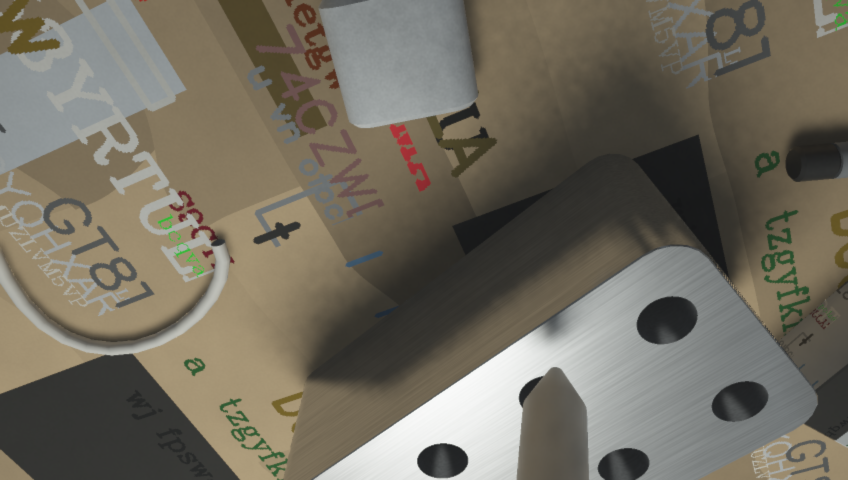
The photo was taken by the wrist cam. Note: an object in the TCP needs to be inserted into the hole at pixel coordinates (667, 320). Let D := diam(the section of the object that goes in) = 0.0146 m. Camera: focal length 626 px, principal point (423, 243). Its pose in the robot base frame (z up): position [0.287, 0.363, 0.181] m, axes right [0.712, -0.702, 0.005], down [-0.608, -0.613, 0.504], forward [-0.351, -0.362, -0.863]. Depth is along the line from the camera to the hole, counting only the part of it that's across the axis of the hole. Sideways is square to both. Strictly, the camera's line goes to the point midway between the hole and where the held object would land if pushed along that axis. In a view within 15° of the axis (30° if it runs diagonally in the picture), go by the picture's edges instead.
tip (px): (555, 372)
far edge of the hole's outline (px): (674, 342)
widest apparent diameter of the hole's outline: 63 px
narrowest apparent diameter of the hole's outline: 46 px
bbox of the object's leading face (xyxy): [548, 366, 563, 378]
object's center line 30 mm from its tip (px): (552, 469)
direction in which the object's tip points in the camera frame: [0.20, -0.50, 0.84]
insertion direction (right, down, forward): [-0.01, -0.50, 0.86]
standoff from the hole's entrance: 7.3 mm
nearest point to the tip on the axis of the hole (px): (677, 339)
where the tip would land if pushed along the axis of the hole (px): (550, 353)
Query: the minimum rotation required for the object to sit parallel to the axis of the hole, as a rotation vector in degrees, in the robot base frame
[8, 9, 0]
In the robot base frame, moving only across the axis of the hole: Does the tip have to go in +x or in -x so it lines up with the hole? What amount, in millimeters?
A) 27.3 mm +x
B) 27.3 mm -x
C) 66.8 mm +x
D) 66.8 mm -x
A
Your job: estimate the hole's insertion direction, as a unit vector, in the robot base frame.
[0.00, 0.00, -1.00]
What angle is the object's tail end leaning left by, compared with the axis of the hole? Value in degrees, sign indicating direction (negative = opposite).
11
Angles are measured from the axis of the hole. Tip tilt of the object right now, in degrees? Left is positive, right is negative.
-11°
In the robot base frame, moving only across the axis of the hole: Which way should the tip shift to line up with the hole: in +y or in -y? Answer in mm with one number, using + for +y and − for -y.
-12.5
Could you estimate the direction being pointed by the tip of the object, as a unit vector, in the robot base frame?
[0.15, -0.13, -0.98]
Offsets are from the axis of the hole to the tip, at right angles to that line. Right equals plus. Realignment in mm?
29.9 mm
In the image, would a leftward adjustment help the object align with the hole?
No
